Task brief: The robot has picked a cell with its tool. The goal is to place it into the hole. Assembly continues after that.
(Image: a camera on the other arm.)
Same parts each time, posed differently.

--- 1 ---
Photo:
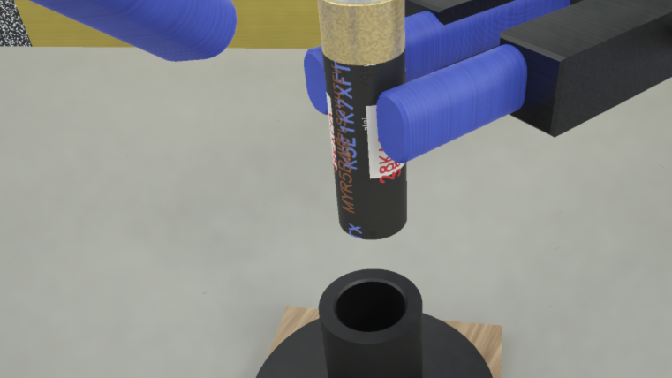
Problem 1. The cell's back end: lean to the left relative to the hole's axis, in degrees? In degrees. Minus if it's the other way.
-0.3
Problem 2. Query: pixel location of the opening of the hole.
(370, 304)
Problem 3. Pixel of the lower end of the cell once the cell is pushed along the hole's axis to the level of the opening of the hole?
(377, 285)

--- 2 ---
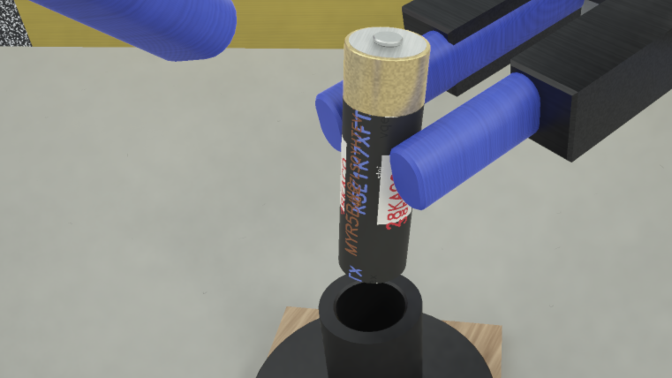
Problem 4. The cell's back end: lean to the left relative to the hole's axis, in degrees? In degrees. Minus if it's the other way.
-5.9
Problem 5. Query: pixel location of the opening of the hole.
(370, 304)
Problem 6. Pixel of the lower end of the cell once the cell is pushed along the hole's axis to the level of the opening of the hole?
(375, 301)

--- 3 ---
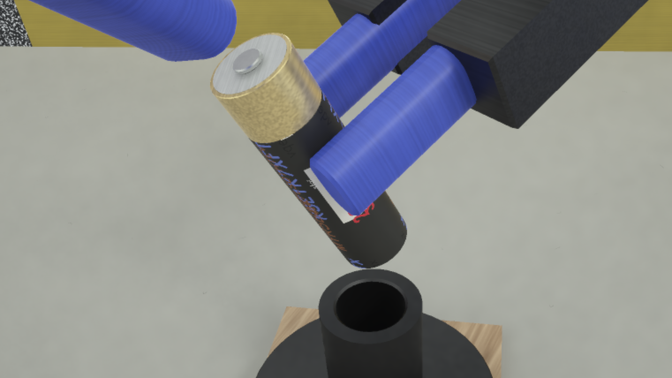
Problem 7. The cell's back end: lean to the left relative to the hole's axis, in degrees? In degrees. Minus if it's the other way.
21.6
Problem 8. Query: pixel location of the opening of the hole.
(370, 304)
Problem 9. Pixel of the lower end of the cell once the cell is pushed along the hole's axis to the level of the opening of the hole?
(378, 299)

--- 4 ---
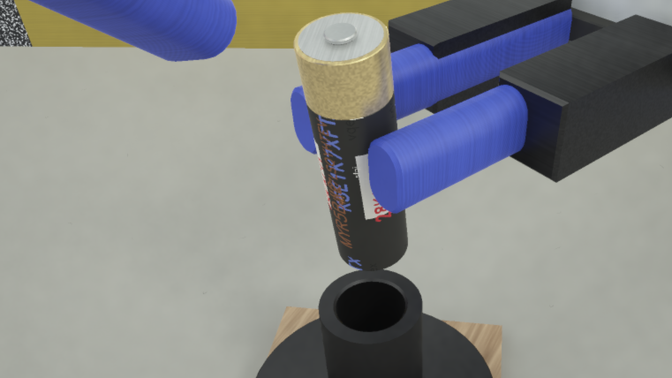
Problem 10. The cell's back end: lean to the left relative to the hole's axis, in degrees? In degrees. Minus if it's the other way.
3.5
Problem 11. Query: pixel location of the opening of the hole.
(370, 304)
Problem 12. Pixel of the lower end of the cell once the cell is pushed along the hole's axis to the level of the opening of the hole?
(377, 304)

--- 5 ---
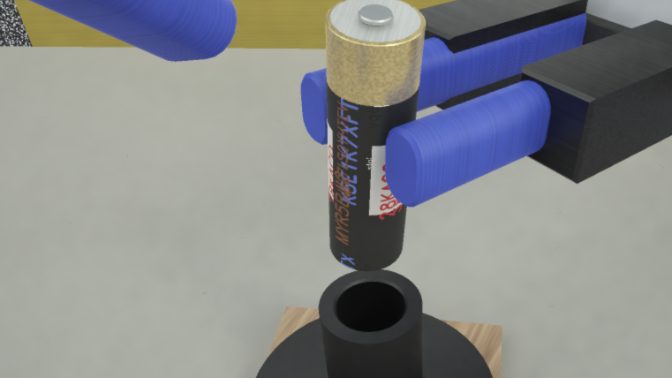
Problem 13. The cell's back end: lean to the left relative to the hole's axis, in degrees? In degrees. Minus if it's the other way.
-4.4
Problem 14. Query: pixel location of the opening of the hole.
(370, 304)
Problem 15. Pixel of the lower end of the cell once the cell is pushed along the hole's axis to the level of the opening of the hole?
(371, 317)

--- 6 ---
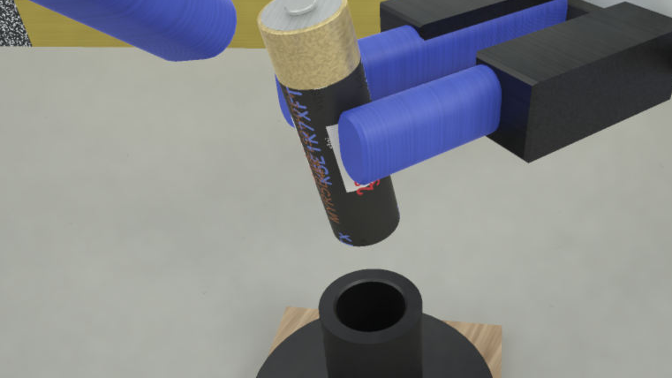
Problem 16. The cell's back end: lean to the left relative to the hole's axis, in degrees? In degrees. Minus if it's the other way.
9.2
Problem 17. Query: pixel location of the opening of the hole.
(370, 304)
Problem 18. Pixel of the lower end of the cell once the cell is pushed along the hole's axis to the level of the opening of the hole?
(371, 290)

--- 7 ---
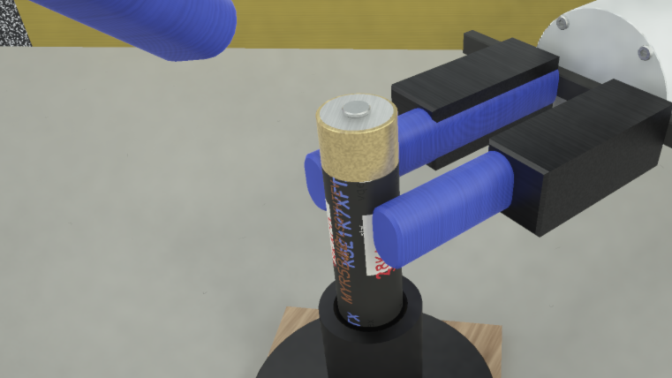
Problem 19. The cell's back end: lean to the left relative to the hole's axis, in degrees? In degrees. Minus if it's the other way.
0.0
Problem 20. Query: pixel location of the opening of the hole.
(370, 304)
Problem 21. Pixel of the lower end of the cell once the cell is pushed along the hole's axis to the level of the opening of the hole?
(370, 304)

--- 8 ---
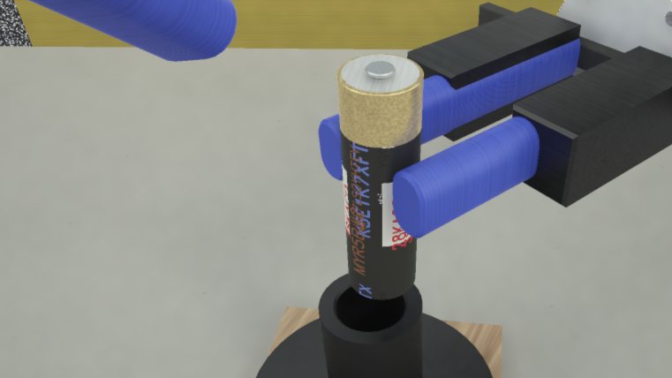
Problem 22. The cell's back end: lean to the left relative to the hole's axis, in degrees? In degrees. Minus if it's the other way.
-1.8
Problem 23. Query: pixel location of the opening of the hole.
(370, 304)
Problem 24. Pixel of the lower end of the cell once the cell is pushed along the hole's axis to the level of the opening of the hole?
(383, 302)
